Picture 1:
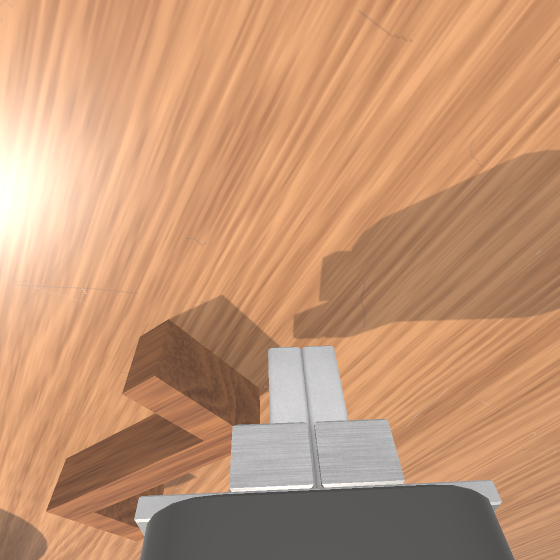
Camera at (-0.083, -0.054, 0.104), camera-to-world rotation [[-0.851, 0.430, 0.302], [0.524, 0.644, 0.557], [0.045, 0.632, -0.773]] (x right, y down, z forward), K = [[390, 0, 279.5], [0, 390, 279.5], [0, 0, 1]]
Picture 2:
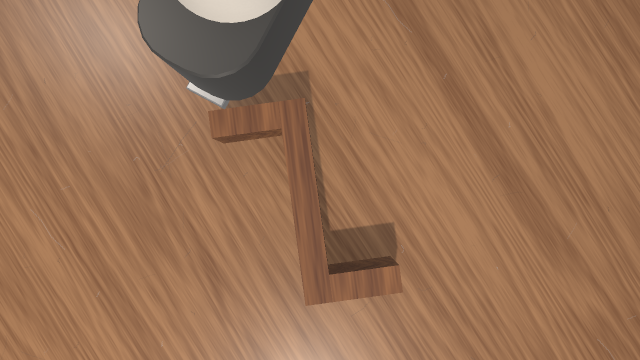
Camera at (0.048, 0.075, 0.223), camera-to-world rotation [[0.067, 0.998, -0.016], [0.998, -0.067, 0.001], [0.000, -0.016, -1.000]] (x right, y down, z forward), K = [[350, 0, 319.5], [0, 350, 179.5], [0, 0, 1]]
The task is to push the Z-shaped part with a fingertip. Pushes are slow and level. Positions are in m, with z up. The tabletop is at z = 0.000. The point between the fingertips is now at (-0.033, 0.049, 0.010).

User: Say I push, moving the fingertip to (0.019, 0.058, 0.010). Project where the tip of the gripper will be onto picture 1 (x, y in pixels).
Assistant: (203, 412)

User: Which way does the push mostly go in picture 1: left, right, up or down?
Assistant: left

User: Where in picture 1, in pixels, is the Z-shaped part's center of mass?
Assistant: (149, 452)

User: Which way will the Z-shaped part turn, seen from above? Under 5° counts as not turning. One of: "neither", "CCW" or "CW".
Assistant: neither
